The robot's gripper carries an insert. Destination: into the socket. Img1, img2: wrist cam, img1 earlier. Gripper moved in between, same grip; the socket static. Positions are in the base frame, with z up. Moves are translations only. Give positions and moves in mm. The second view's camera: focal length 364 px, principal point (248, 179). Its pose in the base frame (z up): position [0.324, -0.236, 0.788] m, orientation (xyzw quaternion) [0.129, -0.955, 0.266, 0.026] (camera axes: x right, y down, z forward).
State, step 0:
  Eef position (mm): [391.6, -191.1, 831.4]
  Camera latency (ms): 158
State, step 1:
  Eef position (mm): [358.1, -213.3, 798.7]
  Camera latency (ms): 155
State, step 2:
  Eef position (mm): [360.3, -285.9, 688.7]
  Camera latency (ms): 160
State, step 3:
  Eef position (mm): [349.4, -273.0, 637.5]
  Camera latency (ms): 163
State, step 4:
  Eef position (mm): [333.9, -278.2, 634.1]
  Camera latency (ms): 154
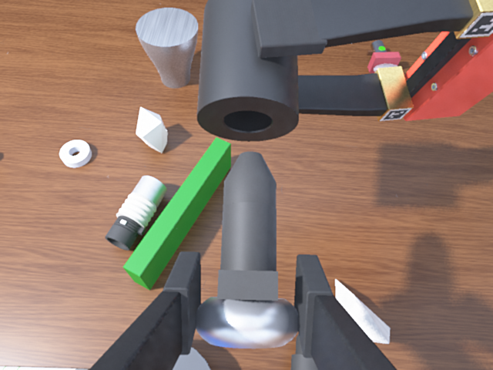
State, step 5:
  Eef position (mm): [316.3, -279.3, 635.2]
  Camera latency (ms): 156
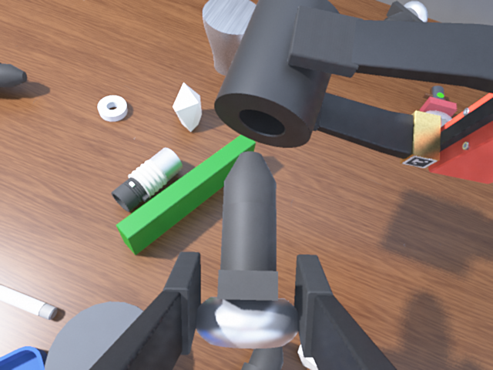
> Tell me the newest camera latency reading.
156 ms
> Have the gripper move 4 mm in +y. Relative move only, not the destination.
[0.0, 4.0, 0.0]
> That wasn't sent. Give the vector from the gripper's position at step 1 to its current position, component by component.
[-41.8, -66.0, -163.5]
